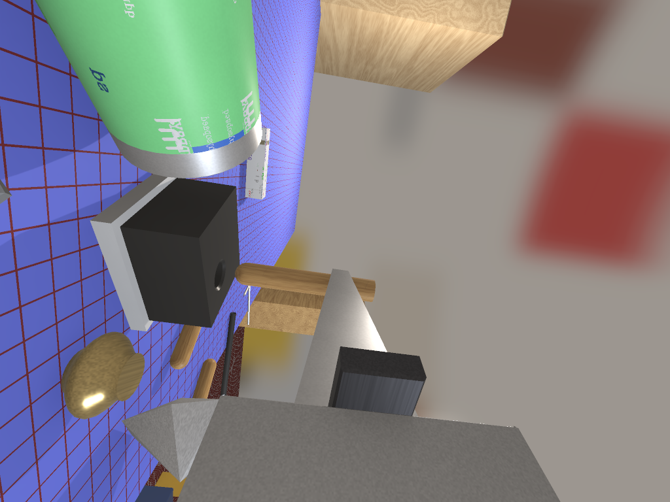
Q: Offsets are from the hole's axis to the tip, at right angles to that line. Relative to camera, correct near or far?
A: Far
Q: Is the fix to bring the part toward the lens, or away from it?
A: Away from the lens, 3.4 mm.
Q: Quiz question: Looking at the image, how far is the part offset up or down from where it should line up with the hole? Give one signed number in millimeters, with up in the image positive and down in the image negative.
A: +2.5 mm
